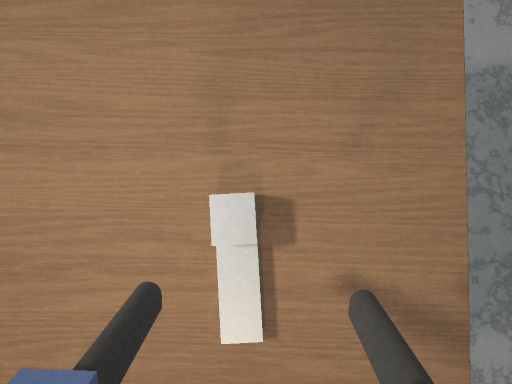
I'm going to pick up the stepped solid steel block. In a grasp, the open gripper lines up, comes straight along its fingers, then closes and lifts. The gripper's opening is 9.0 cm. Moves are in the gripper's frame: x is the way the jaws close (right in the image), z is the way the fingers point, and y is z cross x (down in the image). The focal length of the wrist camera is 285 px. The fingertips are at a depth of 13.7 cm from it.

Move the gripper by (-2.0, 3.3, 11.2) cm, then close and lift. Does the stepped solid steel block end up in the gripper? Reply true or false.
true

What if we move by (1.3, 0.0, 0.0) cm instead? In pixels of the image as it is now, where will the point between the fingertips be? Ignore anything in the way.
(281, 303)

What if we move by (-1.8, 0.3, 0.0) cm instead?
(218, 307)

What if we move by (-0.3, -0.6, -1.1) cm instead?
(247, 305)

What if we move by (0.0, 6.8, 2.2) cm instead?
(252, 381)
